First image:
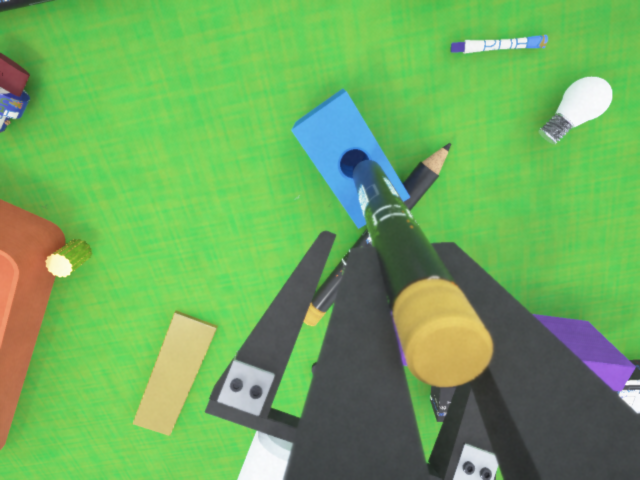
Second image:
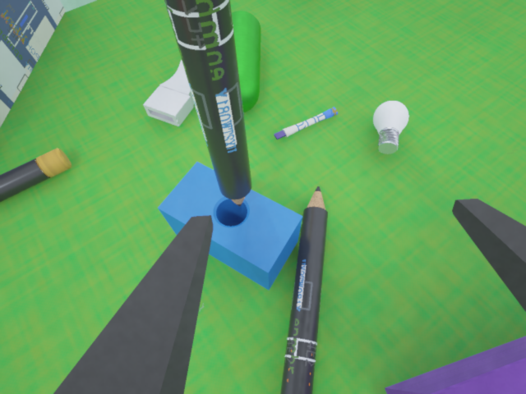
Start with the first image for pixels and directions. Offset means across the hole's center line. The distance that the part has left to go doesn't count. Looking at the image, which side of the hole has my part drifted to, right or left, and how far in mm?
Right, 4.4 mm
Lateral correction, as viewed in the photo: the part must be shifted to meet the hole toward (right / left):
Left
